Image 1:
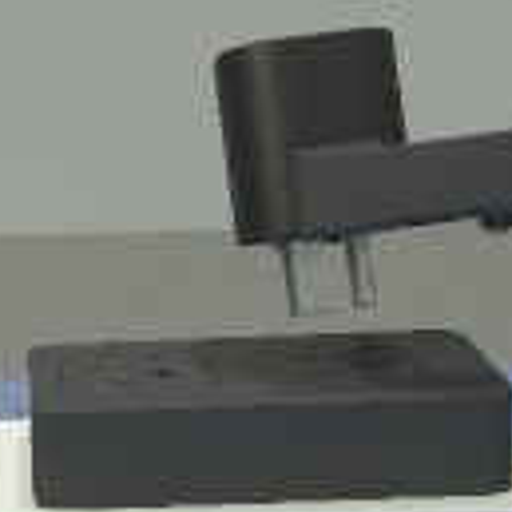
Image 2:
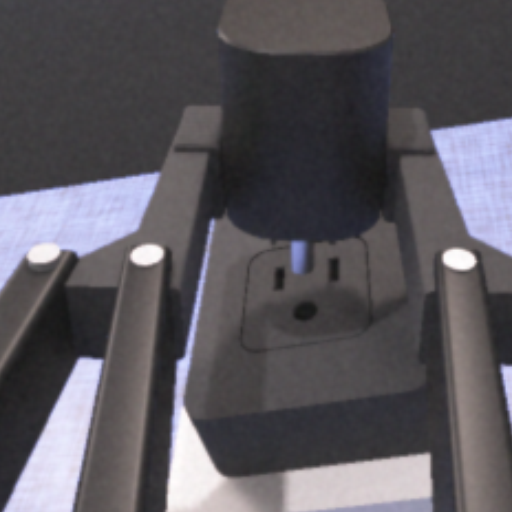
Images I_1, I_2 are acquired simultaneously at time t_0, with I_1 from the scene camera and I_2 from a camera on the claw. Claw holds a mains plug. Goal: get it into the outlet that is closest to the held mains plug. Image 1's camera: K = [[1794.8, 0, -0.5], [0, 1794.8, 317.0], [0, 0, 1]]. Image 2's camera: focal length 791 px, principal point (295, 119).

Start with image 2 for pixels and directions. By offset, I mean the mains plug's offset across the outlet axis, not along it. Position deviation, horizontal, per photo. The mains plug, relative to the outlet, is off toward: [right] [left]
Right
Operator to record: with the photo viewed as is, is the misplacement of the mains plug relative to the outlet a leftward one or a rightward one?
Rightward
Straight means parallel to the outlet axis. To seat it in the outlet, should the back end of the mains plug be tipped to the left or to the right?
left
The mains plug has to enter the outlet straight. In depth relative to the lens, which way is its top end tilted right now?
Away from the lens
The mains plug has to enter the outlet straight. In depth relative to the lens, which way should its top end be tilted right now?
Toward the lens
